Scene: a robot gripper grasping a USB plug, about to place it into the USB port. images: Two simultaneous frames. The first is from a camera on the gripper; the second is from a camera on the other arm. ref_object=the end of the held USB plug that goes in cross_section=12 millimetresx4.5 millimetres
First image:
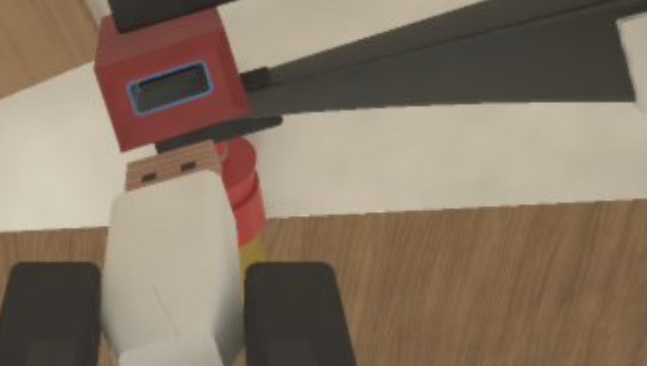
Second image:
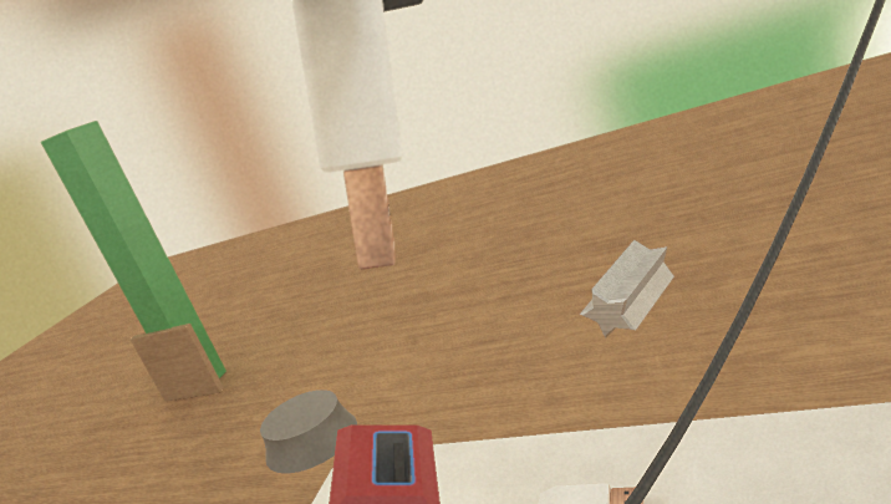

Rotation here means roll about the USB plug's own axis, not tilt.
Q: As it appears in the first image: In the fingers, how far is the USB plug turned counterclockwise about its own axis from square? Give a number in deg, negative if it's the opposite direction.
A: 18
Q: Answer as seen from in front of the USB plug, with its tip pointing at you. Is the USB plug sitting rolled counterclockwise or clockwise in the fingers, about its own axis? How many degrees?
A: Clockwise, 18°
